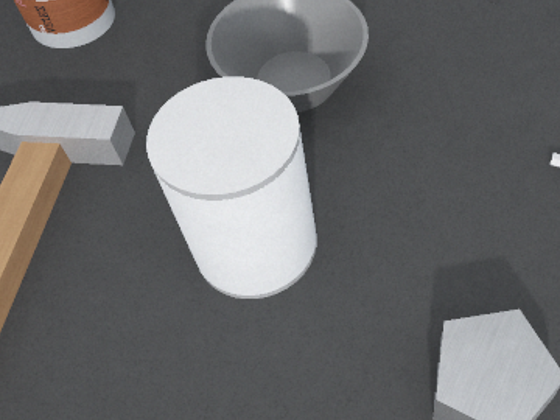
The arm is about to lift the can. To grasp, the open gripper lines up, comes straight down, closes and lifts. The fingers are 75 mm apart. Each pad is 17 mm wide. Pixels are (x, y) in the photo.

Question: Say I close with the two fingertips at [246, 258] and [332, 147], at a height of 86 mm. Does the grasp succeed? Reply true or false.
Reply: false
